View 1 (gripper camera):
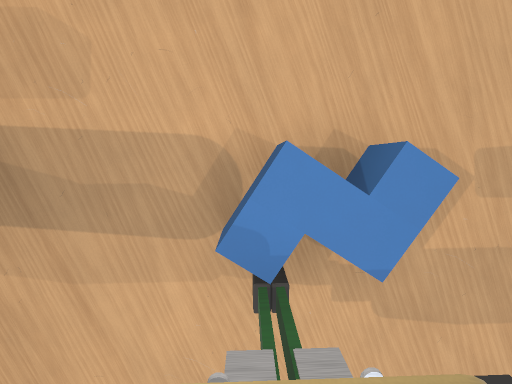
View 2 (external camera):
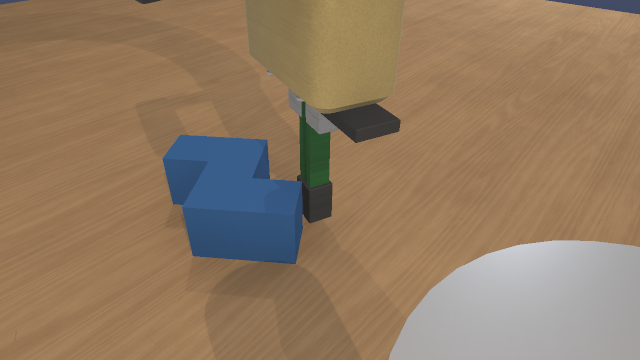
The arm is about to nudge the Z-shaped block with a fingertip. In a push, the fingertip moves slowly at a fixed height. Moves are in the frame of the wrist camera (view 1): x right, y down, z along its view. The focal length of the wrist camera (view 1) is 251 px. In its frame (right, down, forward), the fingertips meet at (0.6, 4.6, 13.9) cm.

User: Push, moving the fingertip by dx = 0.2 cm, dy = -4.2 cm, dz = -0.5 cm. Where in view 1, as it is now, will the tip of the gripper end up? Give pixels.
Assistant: (271, 199)

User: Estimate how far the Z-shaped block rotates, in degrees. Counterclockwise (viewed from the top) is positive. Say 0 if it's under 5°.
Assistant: -32
